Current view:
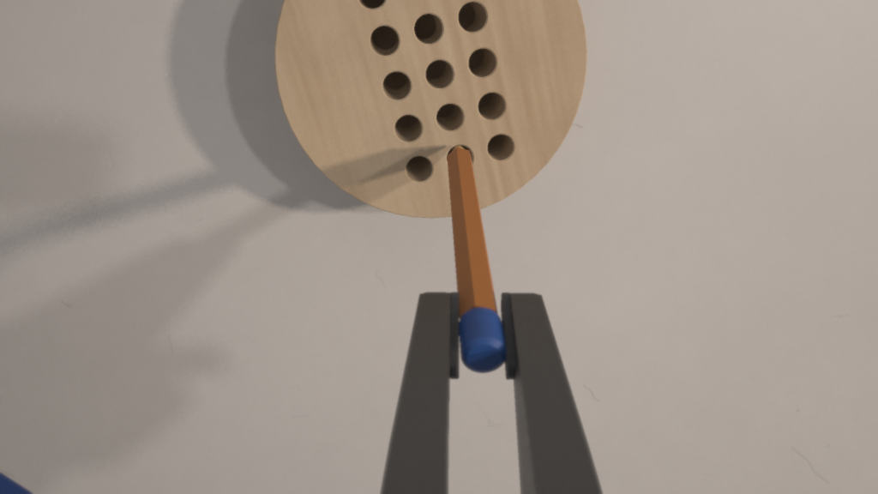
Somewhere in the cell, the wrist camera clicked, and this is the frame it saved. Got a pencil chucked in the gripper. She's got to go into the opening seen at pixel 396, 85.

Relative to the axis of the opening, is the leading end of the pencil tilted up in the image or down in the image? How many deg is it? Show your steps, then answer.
Leading end at (457, 145)
50 mm back along its center line: (465, 209)
If it were straight, that would be at (478, 186)
The difference has a component of 23.6 px down in the image
At about 3.56 px/mm, that's 23.6 / 3.56 = 6.6 mm
Its back end leans asin(6.6 / 50) = 8° that way, so its leading end points up in the image
=> 8° up
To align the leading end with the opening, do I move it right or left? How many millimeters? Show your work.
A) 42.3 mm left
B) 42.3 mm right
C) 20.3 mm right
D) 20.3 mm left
Leading end at (457, 145), opening at (396, 85)
Gap along the axis ≈ 3.3 mm
Pushed straight in, it lands at (456, 143)
Its miss has a component of 59.7 px right
Scale that way ≈ 2.94 px/mm
Offset = 59.7 / 2.94 = 20.3 mm
=> D
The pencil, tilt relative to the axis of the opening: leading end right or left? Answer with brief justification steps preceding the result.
Leading end at (457, 145)
50 mm back along its center line: (465, 209)
If it were straight, that would be at (478, 186)
The difference has a component of 11.6 px left
At about 3.69 px/mm, that's 11.6 / 3.69 = 3.1 mm
Its back end leans asin(3.1 / 50) = 4° that way, so its leading end points right
=> right
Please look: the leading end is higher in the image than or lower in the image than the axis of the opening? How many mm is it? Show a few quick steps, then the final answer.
Leading end at (457, 145), opening at (396, 85)
Gap along the axis ≈ 3.3 mm
Pushed straight in, it lands at (456, 143)
Its miss has a component of 58.6 px down in the image
Scale that way ≈ 2.97 px/mm
Offset = 58.6 / 2.97 = 19.7 mm
=> 19.7 mm lower
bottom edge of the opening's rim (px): (397, 100)
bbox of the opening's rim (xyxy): [382, 71, 410, 99]
